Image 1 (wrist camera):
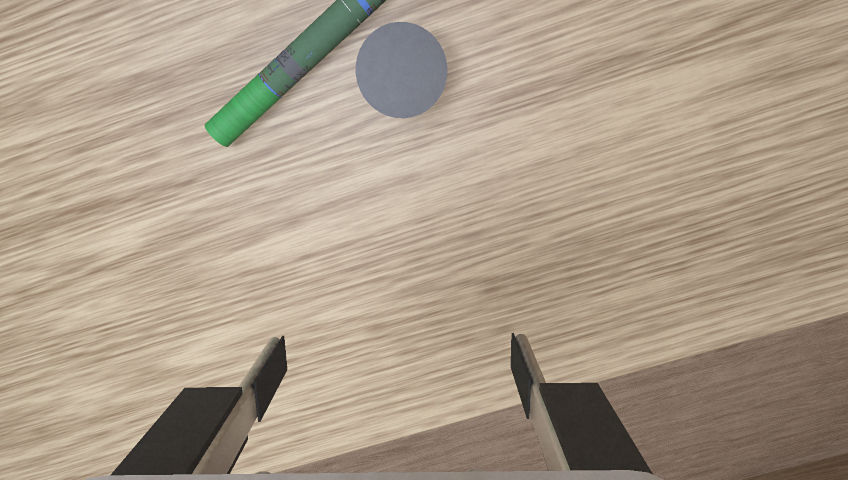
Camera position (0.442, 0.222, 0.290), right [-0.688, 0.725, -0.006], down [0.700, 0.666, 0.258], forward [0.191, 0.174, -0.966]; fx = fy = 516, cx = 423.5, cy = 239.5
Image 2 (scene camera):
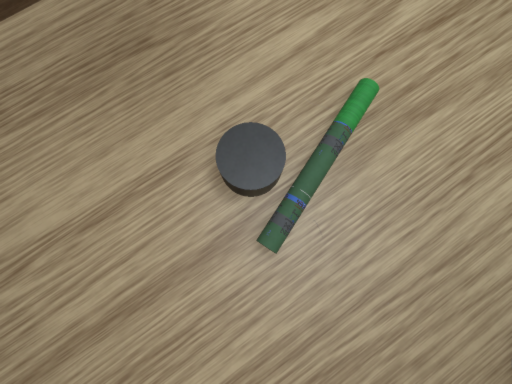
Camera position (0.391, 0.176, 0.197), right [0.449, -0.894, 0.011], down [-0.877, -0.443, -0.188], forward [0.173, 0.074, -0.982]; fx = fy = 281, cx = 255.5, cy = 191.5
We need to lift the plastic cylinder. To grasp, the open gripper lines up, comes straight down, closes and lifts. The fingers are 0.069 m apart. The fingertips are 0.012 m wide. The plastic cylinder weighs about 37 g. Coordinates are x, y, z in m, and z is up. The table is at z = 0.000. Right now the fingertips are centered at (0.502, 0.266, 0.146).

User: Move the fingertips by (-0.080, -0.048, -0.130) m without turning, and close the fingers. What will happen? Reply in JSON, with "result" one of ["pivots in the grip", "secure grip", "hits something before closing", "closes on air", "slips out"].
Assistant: {"result": "hits something before closing"}

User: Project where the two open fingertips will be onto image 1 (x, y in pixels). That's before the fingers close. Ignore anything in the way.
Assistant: (381, 69) and (518, 66)

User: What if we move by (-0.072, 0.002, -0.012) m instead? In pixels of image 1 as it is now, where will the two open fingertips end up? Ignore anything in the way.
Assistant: (451, 183) and (679, 180)

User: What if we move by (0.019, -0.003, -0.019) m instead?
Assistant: (258, 358) and (456, 356)

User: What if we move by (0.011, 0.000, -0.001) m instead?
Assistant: (264, 374) and (485, 372)

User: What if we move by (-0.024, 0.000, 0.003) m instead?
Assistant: (334, 305) and (570, 301)

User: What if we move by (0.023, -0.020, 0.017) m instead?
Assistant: (160, 390) and (409, 387)

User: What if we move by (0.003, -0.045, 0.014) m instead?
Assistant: (135, 278) and (392, 274)

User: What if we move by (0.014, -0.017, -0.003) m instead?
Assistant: (217, 343) and (438, 340)

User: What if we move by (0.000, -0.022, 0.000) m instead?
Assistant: (230, 307) and (460, 304)
